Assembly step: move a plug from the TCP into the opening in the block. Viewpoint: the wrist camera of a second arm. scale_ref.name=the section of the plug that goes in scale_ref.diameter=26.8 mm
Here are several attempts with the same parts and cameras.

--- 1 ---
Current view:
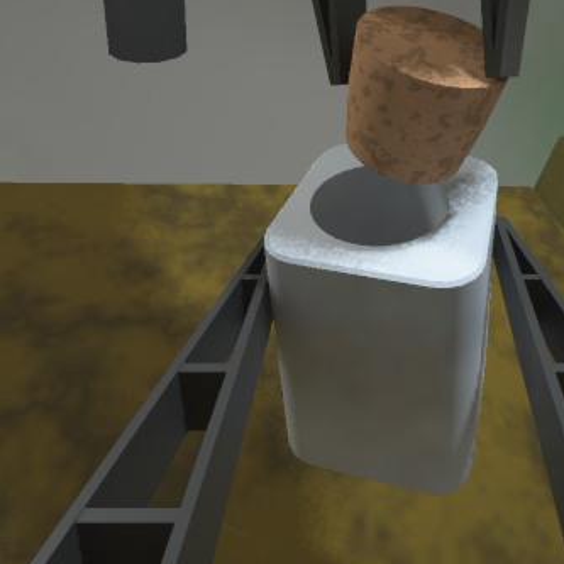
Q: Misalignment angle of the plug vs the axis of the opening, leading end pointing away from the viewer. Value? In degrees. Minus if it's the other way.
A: 8

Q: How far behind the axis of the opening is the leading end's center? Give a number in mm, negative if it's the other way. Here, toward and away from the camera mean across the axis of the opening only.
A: 4

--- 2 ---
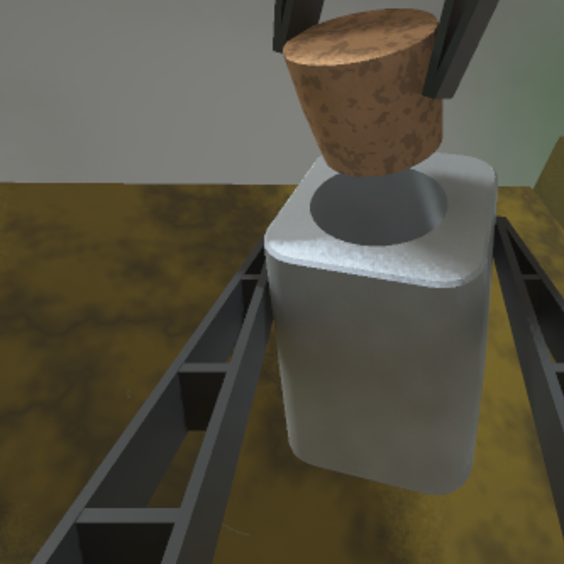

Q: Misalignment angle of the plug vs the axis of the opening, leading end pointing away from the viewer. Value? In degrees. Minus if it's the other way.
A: 0

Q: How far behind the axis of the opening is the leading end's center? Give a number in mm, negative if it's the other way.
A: 3

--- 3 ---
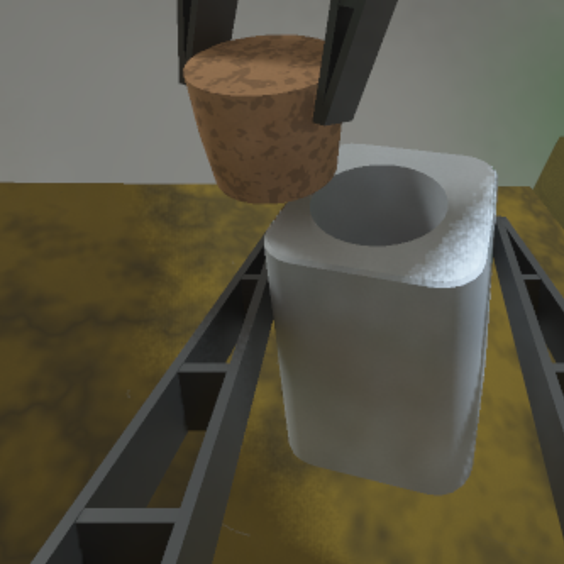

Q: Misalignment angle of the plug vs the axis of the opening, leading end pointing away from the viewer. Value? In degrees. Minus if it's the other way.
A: 1

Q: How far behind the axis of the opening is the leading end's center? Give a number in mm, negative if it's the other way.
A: 5

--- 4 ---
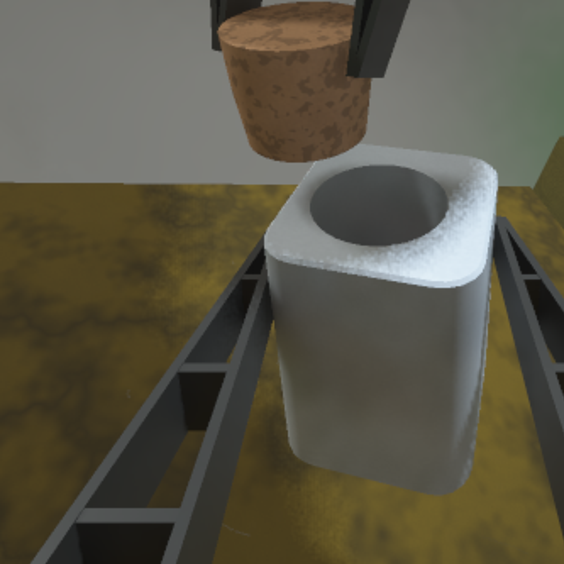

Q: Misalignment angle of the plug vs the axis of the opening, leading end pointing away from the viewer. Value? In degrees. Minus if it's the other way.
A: 1

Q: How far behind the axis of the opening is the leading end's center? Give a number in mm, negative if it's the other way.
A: 9

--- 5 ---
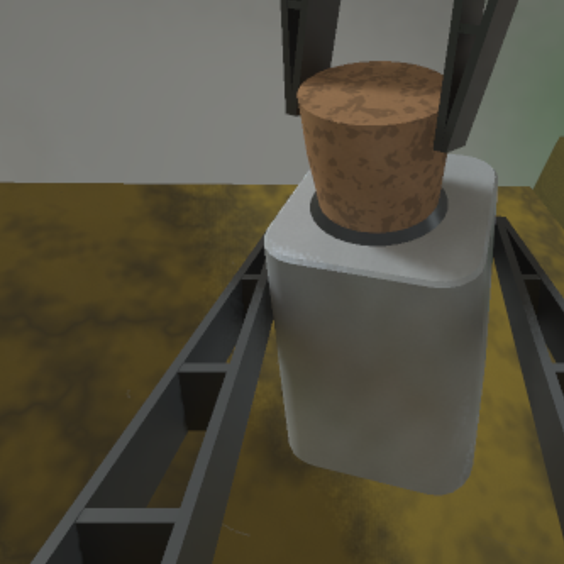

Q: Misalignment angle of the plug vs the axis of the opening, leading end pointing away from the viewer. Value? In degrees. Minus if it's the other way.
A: 0

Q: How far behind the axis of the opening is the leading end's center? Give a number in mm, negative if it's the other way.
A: 0
